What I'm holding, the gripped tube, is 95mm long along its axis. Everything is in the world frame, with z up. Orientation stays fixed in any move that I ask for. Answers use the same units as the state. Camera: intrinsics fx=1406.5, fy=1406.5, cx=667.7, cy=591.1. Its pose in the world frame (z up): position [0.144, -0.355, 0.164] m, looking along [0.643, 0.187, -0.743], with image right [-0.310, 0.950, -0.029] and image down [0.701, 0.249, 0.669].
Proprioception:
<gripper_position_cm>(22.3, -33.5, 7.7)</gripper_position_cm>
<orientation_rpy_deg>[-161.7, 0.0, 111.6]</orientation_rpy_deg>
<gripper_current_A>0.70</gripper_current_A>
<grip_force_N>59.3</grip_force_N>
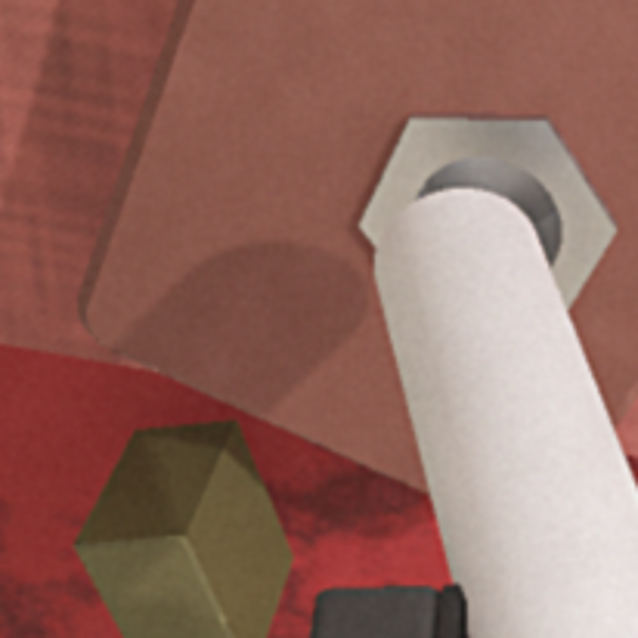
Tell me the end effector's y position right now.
-33.5
